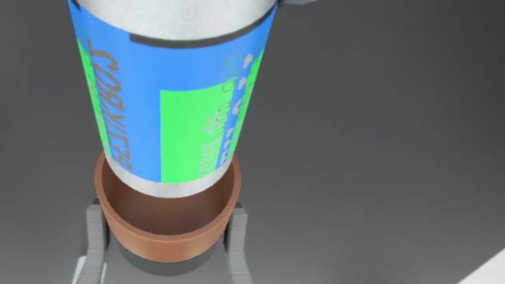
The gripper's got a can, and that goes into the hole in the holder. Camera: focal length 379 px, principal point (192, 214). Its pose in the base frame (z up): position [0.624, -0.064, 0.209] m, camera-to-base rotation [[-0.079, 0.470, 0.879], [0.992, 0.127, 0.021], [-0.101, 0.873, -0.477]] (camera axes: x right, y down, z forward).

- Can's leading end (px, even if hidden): (169, 144)
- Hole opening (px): (168, 173)
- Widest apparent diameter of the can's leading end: 114 px
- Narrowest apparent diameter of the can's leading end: 94 px
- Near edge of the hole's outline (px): (167, 235)
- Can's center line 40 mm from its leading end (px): (172, 30)
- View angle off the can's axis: 36°
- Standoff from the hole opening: 13 mm
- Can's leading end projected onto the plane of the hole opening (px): (169, 166)

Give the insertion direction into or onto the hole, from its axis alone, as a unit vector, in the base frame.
[1.00, 0.00, -0.09]

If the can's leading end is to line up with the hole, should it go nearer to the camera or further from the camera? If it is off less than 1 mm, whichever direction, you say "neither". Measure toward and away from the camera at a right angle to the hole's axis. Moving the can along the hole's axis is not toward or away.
Nearer

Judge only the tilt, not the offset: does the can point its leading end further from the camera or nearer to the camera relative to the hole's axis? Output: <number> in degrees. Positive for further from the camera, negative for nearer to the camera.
-2

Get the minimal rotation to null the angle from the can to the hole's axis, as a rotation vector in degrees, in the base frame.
[0, 2, 0]

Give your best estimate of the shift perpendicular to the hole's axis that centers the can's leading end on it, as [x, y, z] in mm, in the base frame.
[0.2, 0.3, 2.4]
